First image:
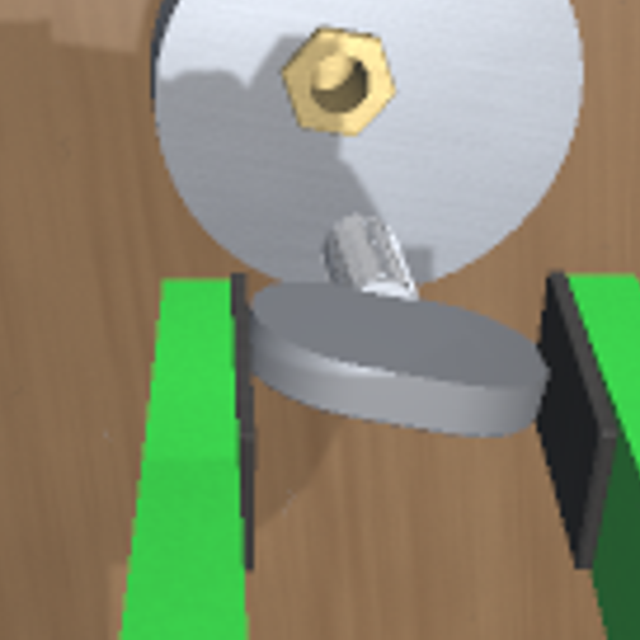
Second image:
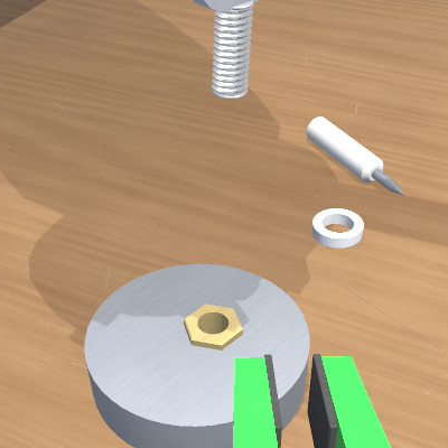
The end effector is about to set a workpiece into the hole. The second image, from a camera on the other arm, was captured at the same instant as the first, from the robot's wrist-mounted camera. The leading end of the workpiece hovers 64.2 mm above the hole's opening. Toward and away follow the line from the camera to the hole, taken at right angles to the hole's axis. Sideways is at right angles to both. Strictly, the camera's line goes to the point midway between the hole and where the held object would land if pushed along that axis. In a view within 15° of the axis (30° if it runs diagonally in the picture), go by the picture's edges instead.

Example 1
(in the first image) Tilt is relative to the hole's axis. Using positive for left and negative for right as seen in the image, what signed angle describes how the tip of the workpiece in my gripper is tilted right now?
-3°

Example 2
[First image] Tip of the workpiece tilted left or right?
Right

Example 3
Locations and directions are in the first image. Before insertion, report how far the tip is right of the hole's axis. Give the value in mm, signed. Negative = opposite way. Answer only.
-8
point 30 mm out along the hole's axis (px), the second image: [211, 237]
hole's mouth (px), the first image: [340, 84]
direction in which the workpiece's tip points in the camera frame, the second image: [-0.01, 0.73, 0.68]
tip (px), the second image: [229, 91]
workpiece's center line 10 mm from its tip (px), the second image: [232, 45]
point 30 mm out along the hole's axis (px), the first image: [379, 147]
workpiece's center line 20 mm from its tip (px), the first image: [382, 322]
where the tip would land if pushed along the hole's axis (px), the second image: [229, 304]

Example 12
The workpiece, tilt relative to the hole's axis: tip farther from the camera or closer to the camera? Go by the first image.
farther
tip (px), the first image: [358, 248]
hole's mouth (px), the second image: [213, 323]
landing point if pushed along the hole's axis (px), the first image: [279, 86]
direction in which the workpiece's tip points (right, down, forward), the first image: [0.01, -0.33, 0.94]

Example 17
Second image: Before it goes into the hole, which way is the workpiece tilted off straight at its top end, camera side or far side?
Far side

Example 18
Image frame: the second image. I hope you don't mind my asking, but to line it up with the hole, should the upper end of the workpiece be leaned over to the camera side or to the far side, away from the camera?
Camera side
